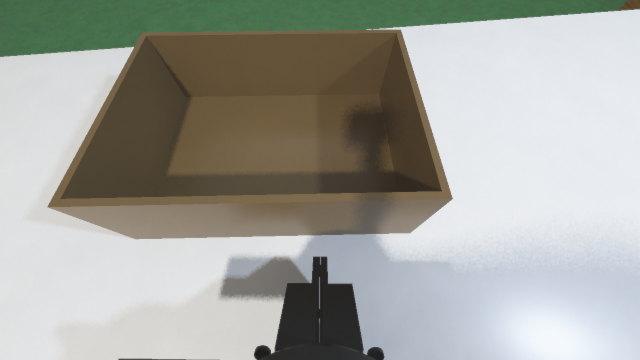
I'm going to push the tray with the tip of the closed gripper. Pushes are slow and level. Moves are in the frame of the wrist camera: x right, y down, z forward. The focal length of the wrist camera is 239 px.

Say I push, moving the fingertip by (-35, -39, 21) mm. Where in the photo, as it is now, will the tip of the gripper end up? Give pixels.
(266, 200)

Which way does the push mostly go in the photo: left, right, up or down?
up

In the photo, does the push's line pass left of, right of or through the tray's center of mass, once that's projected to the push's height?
Left of it

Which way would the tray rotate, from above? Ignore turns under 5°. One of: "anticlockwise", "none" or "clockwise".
clockwise

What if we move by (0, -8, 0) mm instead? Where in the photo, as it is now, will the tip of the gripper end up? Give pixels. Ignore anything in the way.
(319, 258)
